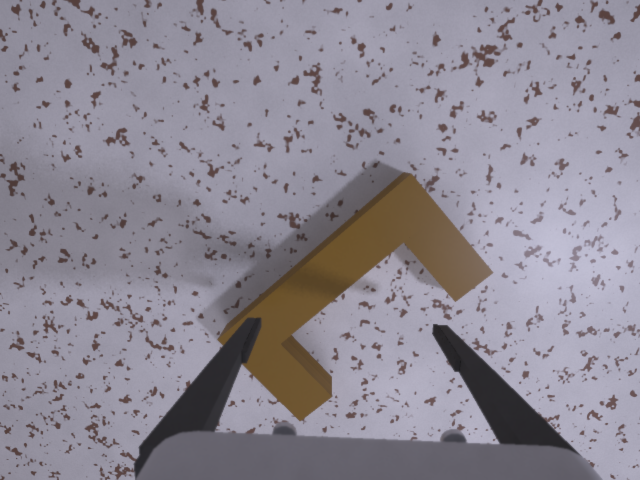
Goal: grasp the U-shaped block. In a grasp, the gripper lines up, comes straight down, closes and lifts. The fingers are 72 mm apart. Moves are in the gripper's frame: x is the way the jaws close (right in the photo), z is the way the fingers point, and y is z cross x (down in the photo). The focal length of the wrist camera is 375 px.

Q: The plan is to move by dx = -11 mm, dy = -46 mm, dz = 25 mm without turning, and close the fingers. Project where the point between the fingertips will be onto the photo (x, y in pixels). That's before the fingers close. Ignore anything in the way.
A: (324, 208)

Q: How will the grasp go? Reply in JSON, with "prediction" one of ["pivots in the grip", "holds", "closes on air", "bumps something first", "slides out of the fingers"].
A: {"prediction": "bumps something first"}

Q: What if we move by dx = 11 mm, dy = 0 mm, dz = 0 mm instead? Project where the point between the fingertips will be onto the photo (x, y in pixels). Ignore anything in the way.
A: (372, 326)

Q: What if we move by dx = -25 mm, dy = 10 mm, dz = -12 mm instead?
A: (283, 360)

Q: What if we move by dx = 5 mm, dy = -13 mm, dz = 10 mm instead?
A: (357, 287)

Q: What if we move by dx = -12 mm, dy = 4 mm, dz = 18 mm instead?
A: (319, 316)
